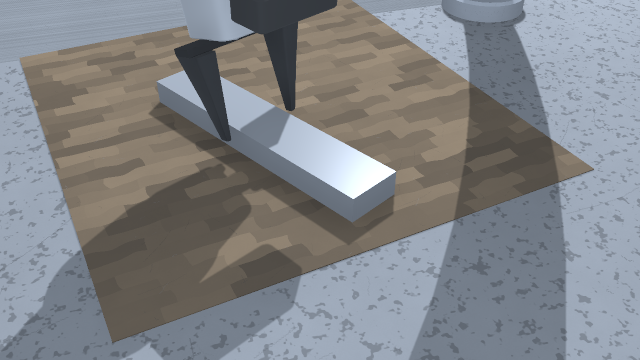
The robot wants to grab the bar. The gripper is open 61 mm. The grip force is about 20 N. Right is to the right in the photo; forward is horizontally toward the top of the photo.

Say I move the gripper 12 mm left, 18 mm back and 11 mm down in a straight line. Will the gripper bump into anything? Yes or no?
Yes
